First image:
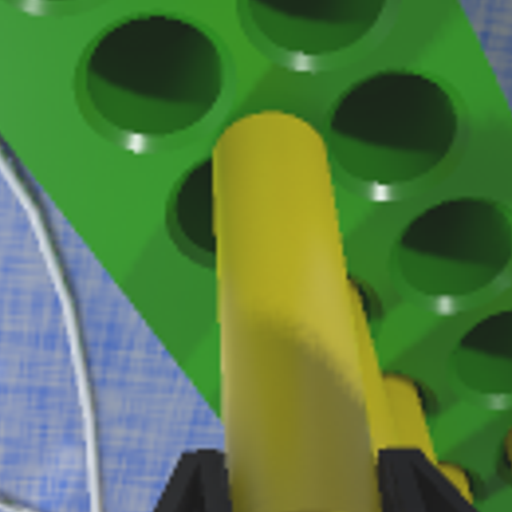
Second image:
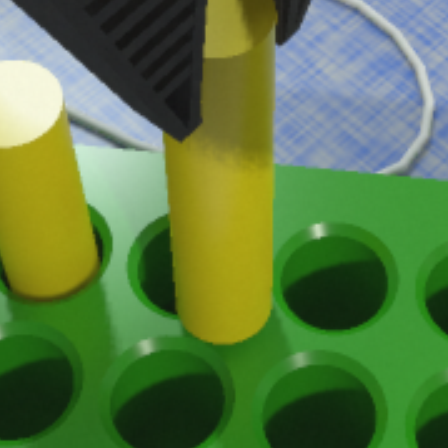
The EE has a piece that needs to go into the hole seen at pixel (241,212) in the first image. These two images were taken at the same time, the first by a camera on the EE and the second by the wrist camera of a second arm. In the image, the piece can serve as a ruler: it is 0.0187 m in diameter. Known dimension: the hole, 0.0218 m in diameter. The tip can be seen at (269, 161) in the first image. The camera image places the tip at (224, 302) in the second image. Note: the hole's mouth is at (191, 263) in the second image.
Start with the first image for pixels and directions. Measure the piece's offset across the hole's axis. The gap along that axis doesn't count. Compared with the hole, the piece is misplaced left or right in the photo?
Right

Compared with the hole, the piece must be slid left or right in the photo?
Left

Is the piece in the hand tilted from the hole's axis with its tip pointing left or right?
Right

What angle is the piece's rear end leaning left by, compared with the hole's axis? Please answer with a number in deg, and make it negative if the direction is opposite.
4

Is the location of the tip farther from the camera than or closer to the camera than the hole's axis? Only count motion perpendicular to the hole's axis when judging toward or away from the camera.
Closer

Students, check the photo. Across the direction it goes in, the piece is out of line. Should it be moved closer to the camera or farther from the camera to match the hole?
Farther

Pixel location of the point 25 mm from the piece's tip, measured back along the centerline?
(279, 257)

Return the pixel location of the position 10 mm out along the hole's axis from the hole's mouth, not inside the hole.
(247, 247)

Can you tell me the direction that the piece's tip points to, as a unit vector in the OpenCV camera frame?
[0.07, -0.66, 0.75]

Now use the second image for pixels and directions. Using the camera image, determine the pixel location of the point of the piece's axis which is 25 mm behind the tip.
(221, 227)

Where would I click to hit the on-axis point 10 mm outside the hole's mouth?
(188, 237)

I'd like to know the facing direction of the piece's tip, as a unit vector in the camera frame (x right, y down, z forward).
[-0.05, 0.64, 0.76]

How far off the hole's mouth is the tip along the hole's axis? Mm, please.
2 mm

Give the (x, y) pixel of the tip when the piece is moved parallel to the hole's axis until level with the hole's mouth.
(224, 307)

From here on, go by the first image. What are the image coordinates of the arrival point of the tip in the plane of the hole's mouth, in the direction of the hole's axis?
(267, 153)
